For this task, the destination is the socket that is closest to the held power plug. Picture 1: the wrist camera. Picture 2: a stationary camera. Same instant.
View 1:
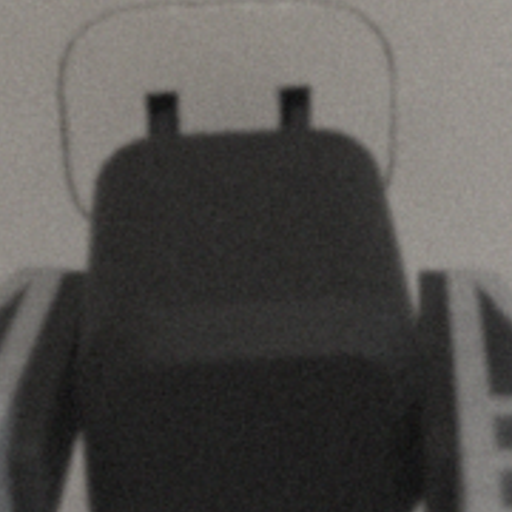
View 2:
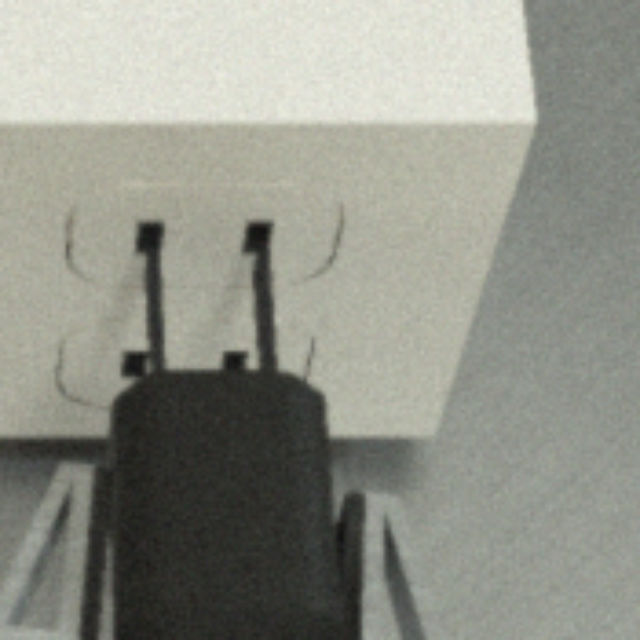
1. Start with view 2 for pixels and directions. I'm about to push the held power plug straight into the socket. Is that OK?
Yes. It's lined up and straight, so push it straight in.
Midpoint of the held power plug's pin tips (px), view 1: (232, 138)
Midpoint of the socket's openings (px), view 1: (229, 126)
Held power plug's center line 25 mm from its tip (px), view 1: (242, 270)
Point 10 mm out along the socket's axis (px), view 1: (233, 173)
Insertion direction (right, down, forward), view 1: [-0.11, -0.43, 0.89]
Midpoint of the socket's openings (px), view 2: (203, 237)
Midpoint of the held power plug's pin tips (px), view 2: (206, 259)
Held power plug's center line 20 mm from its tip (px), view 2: (214, 413)
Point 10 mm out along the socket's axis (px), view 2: (207, 312)
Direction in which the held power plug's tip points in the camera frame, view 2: [0.00, -0.85, 0.52]
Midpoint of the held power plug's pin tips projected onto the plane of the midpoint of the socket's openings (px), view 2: (205, 236)
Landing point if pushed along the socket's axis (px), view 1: (231, 124)
